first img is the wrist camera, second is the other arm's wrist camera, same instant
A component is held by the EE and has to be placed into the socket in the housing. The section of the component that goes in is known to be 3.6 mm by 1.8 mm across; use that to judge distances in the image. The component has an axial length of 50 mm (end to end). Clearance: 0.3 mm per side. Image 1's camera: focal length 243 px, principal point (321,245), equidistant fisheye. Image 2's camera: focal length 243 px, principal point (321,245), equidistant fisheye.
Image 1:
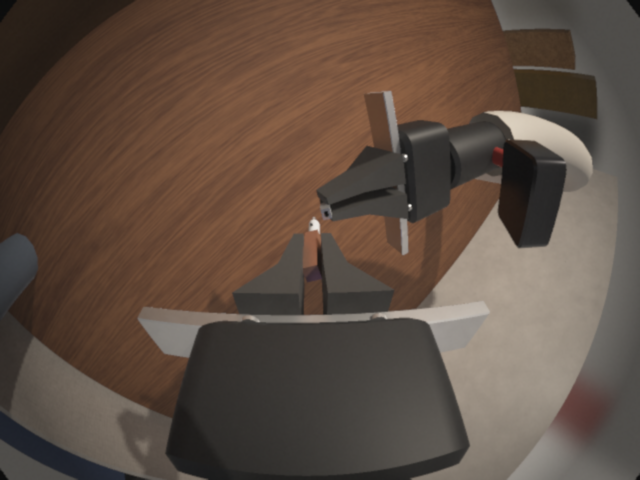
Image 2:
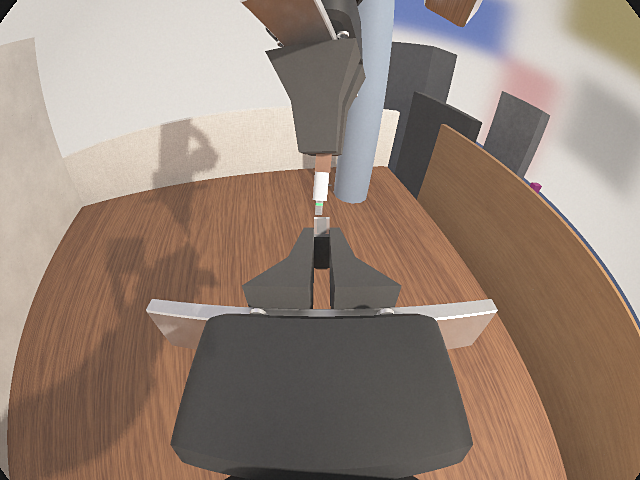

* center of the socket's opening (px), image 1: (326,214)
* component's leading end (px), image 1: (314,219)
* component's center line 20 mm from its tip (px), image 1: (313,236)
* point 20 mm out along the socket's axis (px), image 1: (328,233)
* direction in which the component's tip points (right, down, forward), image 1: [-0.01, -0.51, 0.86]
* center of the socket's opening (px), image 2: (321,217)
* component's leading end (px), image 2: (318,214)
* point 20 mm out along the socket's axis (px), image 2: (321,172)
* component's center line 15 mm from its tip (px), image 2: (321,183)
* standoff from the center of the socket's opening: 0.3 mm
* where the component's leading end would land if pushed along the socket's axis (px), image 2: (318,215)
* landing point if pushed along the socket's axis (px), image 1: (314,219)
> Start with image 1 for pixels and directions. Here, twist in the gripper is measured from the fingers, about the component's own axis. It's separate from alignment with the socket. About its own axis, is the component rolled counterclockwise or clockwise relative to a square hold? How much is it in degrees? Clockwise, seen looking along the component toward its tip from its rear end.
Hard to tell from this view: probably between 3° counterclockwise and 40° counterclockwise. I'd look again from closer, or from another side.
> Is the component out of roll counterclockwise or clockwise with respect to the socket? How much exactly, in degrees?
Can't tell exactly from this view: somewhere between 14° clockwise and 22° counterclockwise. I'd look again from closer, or from another side.
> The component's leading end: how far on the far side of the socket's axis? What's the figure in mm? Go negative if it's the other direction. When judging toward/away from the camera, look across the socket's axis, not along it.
2.9
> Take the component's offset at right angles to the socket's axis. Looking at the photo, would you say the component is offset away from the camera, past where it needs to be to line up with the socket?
Yes
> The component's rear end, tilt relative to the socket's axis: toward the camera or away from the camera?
toward
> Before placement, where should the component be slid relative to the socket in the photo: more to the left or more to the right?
It should be slid more to the right.
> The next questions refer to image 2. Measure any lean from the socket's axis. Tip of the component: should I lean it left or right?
Right.
